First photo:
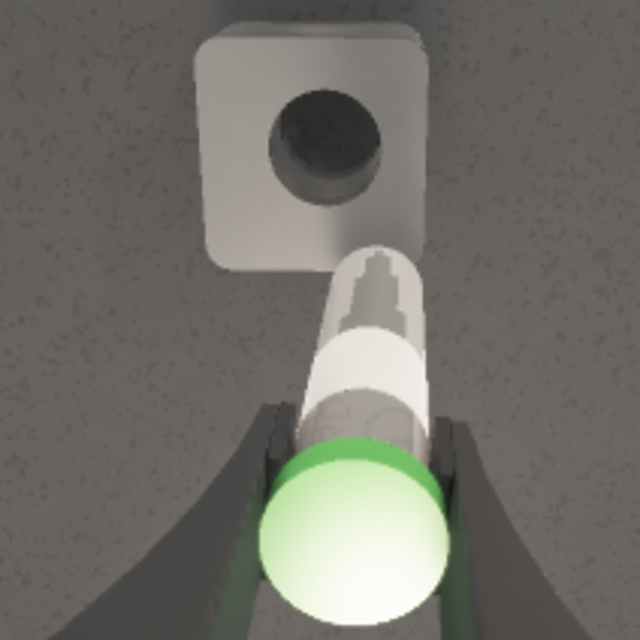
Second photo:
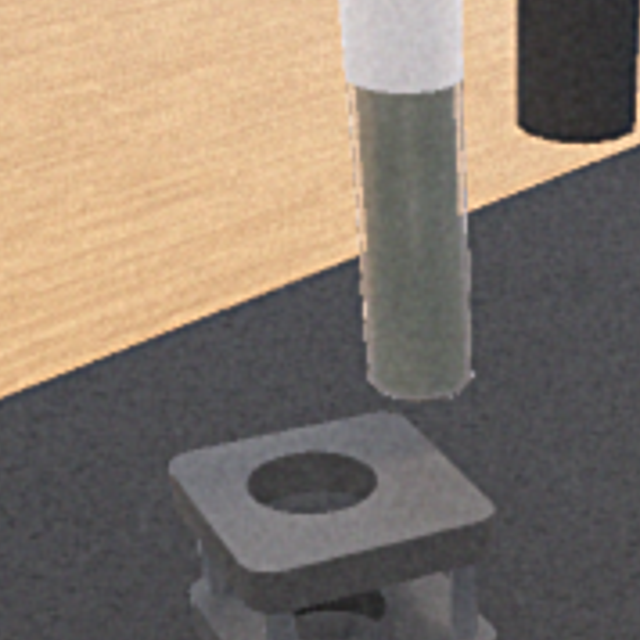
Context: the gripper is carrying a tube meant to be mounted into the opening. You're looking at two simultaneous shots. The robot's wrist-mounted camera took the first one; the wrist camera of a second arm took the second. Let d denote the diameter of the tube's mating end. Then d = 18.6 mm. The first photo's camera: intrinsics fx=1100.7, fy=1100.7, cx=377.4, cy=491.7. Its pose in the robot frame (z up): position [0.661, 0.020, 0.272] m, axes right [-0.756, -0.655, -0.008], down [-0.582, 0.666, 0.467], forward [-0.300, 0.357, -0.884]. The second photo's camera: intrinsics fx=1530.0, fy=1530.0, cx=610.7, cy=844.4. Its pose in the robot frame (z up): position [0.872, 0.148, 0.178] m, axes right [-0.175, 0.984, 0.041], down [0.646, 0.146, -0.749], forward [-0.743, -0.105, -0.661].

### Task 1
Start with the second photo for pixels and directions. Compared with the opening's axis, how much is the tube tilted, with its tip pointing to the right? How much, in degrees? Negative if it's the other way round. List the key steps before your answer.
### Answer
Tip at (420,381)
50 mm back along its center line: (404,86)
If it were straight, that would be at (407,84)
The difference has a component of 3.3 px to the left
At about 6.3 px/mm, that's 3.3 / 6.3 = 0.5 mm
Its tail end leans asin(0.5 / 50) = 1° that way, so its tip points to the right
=> 1
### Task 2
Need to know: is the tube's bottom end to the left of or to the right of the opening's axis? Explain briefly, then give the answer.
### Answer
Tip at (420,381), opening at (312,482)
Gap along the axis ≈ 9.1 mm
Pushed straight in, it lands at (422,427)
Its miss has a component of 113.9 px to the right
Scale that way ≈ 5.62 px/mm
Offset = 113.9 / 5.62 = 20.3 mm
=> Right
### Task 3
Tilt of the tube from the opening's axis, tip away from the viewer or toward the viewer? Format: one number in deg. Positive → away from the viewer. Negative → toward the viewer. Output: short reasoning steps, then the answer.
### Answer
If it were straight, the tube would be seen about 65° from end-on
It's seen about 64° from end-on
Its tail end leans 65 - 64 = 1° toward the viewer, so its tip points away from the viewer
=> 1
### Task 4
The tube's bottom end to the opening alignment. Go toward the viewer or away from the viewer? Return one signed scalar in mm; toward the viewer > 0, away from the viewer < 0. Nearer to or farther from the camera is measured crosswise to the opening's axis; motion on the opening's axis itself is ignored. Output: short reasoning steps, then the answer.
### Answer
Tip at (420,381), opening at (312,482)
Gap along the axis ≈ 9.1 mm
Pushed straight in, it lands at (422,427)
Its miss has a component of 50.8 px away from the viewer
Scale that way ≈ 2.62 px/mm
Offset = 50.8 / 2.62 = 19.4 mm
=> 19.4
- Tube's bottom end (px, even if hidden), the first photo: (376,290)
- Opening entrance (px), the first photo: (325,149)
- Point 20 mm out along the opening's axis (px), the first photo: (319,170)
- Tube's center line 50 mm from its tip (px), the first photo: (368,379)
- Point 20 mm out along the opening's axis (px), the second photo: (301,372)
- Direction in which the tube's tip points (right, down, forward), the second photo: [-0.03, 0.73, 0.68]
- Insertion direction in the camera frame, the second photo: [-0.04, 0.75, 0.66]
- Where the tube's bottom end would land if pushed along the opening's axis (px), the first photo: (376,277)
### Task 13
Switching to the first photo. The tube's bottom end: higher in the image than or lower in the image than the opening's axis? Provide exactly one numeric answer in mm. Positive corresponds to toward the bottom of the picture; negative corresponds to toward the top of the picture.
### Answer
26.1
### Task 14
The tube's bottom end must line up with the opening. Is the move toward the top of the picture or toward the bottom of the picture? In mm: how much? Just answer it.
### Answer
Up, 26.1 mm
